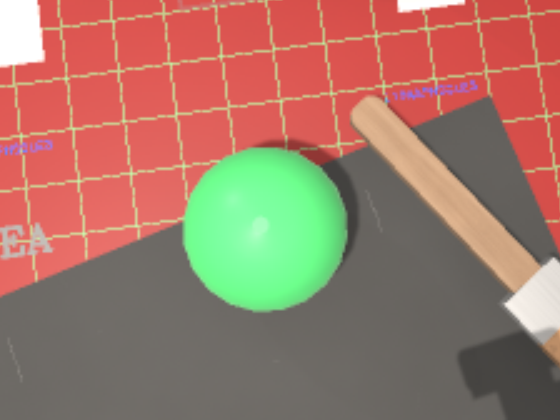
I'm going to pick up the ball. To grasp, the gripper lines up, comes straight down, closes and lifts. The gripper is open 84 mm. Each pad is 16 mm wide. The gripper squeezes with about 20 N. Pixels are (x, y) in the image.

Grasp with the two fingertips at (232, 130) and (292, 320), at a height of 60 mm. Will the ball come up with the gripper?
No
